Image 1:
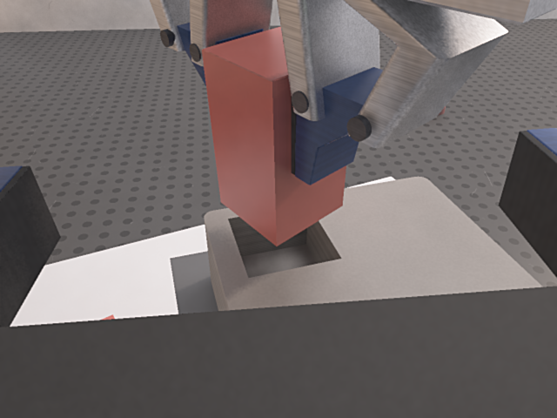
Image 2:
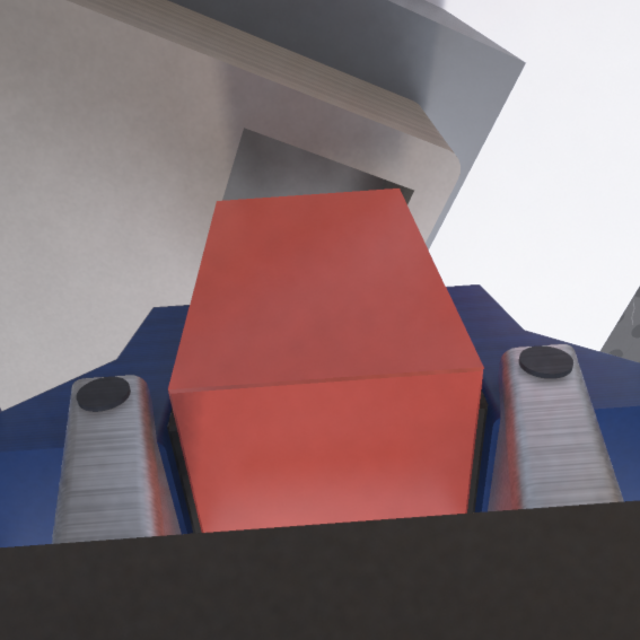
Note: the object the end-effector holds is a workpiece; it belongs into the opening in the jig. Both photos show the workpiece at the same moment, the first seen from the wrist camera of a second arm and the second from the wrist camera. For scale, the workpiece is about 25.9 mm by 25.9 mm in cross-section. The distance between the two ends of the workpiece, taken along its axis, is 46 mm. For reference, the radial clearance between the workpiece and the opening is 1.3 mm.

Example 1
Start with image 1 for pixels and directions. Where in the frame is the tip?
x=281, y=204

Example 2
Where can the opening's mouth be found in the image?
x=281, y=237

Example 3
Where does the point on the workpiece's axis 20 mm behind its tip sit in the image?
x=280, y=146

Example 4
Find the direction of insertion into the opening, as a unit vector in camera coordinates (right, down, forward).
[-0.01, 0.81, 0.59]

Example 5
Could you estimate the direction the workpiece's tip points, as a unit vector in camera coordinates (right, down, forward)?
[0.02, 0.78, 0.63]

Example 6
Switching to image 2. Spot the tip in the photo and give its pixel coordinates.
x=313, y=277

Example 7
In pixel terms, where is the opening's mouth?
x=301, y=241

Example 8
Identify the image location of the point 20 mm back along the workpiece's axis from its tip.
x=319, y=345

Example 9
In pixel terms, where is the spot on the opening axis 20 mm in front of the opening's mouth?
x=307, y=302

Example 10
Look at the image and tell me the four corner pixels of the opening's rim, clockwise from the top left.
x=243, y=127, x=414, y=190, x=347, y=331, x=196, y=287

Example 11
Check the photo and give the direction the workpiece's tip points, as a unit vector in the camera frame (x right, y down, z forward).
[-0.05, -0.57, 0.82]

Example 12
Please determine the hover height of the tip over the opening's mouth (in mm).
11.6

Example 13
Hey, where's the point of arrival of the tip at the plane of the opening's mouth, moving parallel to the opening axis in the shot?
x=309, y=244

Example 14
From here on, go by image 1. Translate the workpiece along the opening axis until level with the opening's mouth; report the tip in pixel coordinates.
x=280, y=234

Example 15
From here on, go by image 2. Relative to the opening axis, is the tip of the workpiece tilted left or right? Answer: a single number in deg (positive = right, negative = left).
0.9

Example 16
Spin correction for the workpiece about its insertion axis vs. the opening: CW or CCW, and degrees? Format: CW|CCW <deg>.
CW 23.9

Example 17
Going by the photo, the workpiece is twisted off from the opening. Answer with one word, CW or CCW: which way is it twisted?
CCW

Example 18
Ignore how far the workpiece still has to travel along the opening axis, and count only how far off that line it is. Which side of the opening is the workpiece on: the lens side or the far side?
the far side

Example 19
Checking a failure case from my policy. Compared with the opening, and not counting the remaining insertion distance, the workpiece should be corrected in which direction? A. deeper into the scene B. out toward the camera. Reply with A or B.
B

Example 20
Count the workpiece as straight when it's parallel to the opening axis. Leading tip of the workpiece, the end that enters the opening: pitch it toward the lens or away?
Toward the lens

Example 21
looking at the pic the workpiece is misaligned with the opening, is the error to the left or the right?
to the right

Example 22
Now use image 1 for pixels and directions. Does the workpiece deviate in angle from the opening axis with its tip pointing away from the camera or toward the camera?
away
